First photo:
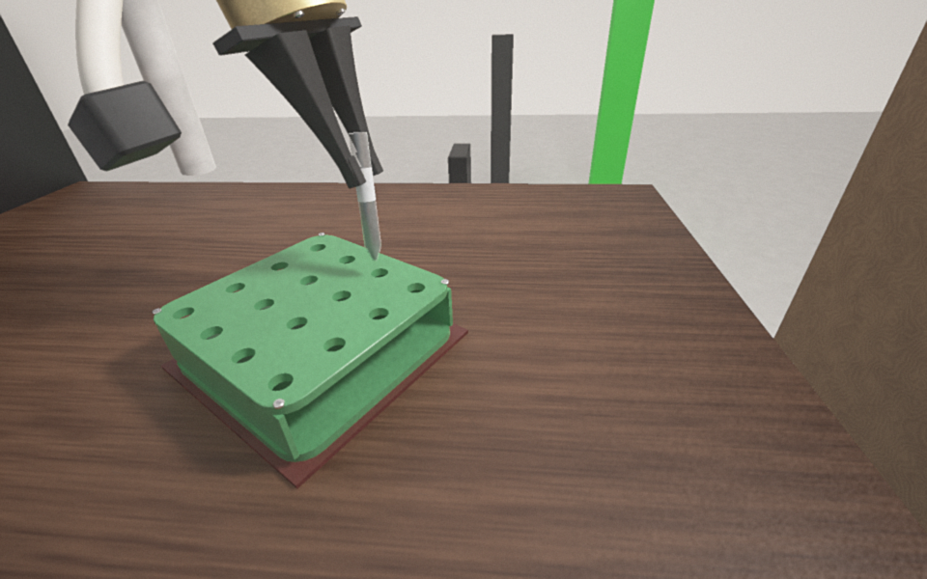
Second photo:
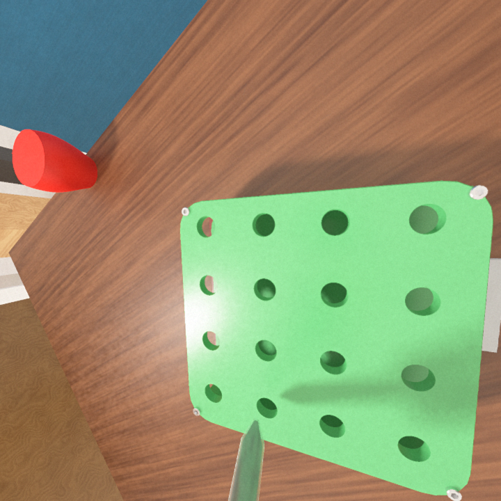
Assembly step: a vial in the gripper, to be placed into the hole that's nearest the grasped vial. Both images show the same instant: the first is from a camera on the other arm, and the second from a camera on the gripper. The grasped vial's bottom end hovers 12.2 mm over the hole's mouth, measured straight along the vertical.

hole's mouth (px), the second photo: [266, 408]
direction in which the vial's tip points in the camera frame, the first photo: [0.05, 0.93, 0.37]
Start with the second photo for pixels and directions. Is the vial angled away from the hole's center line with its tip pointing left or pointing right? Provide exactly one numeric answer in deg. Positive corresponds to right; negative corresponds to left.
-10
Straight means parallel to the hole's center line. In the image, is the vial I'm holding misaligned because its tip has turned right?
No
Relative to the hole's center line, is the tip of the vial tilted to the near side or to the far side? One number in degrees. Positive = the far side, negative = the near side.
-6
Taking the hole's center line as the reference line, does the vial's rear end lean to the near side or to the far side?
far side
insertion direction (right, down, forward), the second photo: [0.33, -0.10, 0.94]
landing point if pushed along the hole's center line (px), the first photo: [377, 276]
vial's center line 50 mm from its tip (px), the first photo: [364, 184]
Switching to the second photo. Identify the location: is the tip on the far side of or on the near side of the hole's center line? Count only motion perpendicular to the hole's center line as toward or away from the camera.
near side
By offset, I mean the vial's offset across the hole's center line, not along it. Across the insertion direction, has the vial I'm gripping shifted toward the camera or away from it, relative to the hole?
It has shifted toward the camera.
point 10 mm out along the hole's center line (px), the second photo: [261, 424]
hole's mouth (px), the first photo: [379, 272]
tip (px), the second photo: [256, 420]
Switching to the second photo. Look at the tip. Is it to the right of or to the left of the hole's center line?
left
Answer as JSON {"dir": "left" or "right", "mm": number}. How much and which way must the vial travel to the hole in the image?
{"dir": "right", "mm": 3.1}
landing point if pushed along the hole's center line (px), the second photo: [262, 400]
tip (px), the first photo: [375, 260]
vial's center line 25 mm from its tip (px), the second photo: [245, 489]
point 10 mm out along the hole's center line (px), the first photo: [377, 260]
